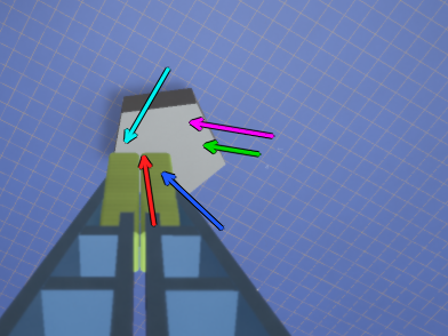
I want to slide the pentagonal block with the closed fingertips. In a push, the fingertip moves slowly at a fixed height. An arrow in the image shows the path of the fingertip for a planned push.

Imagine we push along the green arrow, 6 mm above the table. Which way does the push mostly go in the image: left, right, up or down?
left

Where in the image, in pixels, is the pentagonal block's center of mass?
(164, 144)

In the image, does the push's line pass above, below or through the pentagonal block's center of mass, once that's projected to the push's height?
Through it

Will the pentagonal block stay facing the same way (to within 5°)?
Yes
